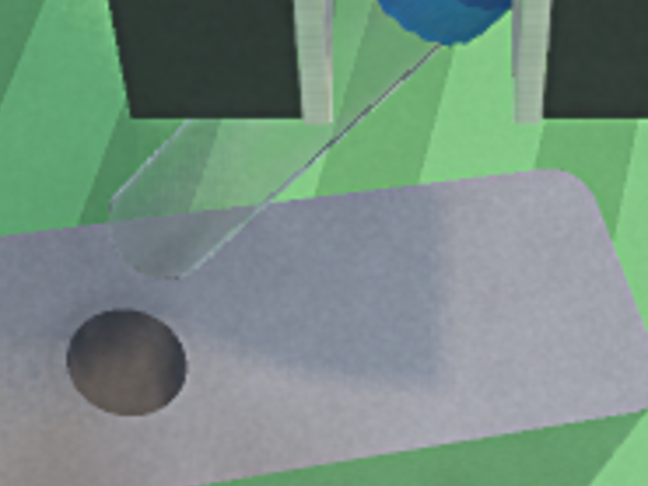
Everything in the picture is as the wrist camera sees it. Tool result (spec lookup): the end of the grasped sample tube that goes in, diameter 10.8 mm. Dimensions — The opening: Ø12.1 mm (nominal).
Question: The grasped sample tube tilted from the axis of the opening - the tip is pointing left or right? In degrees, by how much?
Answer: 18 degrees left
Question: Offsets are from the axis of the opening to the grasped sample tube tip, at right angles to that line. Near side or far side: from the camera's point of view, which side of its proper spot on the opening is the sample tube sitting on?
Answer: Far side
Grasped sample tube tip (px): (153, 233)
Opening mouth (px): (127, 362)
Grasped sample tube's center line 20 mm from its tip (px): (256, 135)
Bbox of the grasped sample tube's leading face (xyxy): [108, 189, 196, 278]
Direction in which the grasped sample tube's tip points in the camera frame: [-0.53, 0.44, 0.73]
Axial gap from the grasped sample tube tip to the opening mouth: 11 mm
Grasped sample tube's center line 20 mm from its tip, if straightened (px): (188, 118)
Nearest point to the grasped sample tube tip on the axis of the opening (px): (144, 308)
